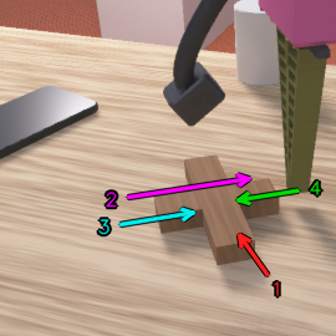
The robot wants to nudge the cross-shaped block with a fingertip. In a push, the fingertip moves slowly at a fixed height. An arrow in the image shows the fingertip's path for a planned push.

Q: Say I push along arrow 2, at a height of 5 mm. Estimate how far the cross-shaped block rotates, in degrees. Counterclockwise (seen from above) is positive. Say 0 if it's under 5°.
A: -44
